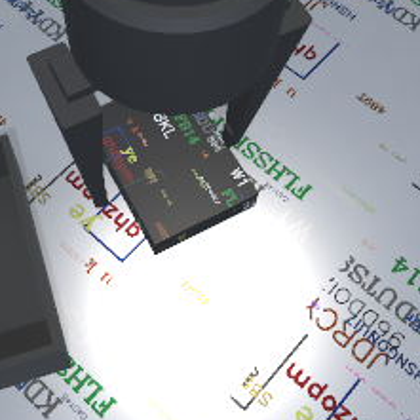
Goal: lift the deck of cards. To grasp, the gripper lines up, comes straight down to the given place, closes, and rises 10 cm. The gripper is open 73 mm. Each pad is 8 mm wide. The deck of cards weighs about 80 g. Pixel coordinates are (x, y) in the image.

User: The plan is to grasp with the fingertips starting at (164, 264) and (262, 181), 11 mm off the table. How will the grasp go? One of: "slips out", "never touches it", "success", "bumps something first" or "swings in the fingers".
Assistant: slips out
